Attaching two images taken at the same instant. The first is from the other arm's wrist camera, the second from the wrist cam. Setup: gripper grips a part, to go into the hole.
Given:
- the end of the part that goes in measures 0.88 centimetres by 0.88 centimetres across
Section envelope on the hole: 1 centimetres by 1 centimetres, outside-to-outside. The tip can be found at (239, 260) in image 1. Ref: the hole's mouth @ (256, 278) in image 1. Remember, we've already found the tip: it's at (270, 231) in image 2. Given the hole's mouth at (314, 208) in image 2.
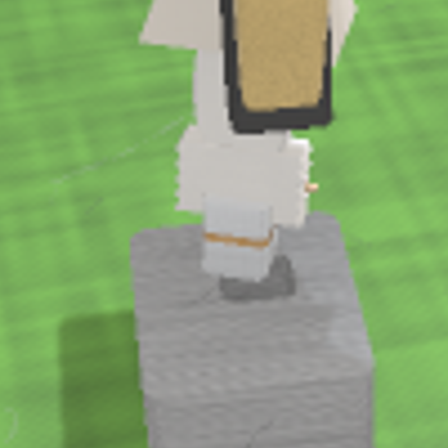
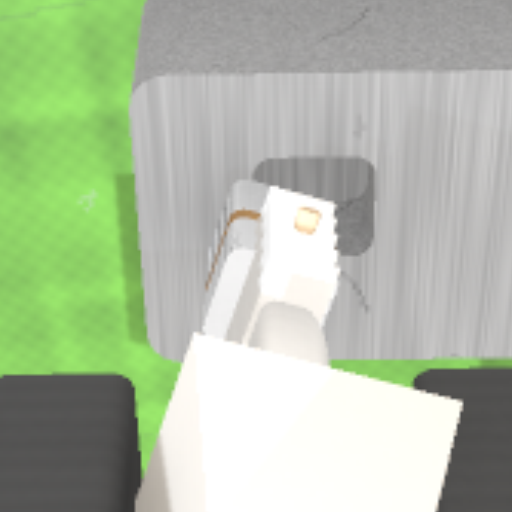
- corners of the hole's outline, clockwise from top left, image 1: (216, 261), (289, 253), (298, 296), (222, 304)
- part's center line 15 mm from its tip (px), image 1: (243, 166)
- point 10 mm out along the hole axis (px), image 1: (252, 216)
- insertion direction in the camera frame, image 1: [0.02, 0.73, 0.68]
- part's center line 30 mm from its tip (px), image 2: (268, 460)
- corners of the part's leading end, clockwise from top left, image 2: (236, 176), (334, 203), (302, 284), (208, 259)
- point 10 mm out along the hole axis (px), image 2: (318, 280)
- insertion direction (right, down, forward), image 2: [-0.01, -0.59, 0.80]
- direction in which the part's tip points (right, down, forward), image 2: [0.00, -0.52, 0.85]
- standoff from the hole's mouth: 0.6 mm
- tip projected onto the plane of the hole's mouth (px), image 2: (270, 227)
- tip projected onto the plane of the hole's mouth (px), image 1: (239, 264)

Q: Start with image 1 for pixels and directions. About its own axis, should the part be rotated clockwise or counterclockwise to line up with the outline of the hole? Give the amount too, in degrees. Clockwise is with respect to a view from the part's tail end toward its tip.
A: counterclockwise, 18 deg

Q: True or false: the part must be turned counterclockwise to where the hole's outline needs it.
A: True

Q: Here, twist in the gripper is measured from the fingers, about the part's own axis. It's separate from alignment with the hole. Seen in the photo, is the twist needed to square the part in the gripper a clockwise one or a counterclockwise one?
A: It's a counterclockwise twist.

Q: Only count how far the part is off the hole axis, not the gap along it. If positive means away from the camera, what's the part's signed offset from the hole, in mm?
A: +3.5 mm

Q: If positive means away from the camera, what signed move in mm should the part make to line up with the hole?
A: -3.5 mm

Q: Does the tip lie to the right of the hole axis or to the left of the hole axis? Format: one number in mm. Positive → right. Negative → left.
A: -2.1

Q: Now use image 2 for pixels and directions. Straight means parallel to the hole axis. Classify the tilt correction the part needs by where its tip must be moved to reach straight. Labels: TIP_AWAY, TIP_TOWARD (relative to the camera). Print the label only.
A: TIP_TOWARD

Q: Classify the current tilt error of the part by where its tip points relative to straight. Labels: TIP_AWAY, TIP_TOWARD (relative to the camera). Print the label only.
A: TIP_AWAY
